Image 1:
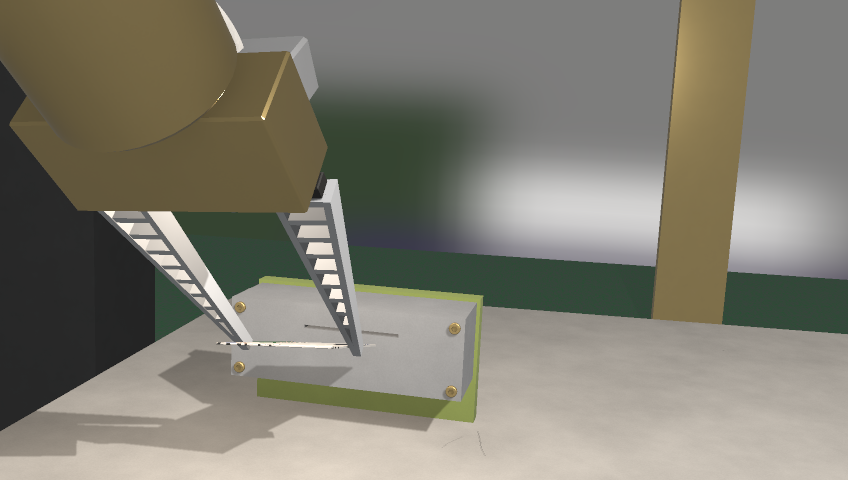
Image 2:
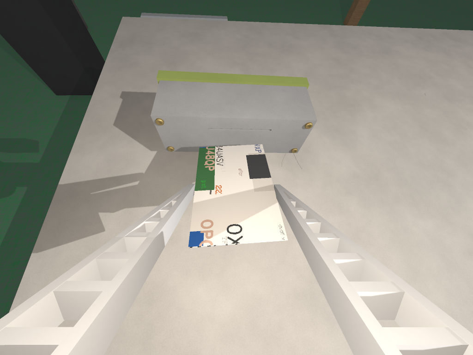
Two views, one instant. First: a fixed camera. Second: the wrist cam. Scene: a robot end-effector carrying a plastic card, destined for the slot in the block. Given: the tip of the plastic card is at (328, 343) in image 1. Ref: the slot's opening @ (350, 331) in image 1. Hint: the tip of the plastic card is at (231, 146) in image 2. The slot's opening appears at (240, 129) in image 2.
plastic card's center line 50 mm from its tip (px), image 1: (298, 344)
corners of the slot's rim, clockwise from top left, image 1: (304, 324), (398, 334), (397, 337), (304, 328)
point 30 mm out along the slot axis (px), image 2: (242, 157)
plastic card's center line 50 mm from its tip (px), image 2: (234, 191)
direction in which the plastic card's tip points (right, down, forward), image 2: [-0.07, -0.74, 0.67]
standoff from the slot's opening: 14.9 mm
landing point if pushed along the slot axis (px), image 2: (230, 132)
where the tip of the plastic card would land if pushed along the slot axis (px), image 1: (336, 337)
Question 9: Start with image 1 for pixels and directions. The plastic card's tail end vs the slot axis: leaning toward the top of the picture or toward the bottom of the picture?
up
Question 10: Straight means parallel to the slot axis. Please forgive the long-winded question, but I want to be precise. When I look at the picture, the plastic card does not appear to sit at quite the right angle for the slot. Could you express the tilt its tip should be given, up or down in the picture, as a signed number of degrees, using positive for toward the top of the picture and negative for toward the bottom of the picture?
+14°
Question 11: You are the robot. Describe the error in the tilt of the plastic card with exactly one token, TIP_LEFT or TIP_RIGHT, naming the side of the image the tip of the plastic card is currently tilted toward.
TIP_LEFT
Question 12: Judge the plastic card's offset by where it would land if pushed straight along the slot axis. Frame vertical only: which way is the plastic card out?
Toward the bottom
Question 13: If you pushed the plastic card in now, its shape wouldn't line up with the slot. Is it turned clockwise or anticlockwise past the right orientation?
It's turned anticlockwise past it.
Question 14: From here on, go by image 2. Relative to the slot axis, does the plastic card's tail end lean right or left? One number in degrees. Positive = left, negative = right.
-2
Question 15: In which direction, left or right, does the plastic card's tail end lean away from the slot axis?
right
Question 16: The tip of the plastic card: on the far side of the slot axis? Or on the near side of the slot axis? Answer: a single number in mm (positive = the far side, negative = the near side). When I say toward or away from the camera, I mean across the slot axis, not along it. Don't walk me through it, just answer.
3.5
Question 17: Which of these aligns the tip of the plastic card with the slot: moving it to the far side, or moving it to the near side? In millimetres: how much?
near side, 3.5 mm
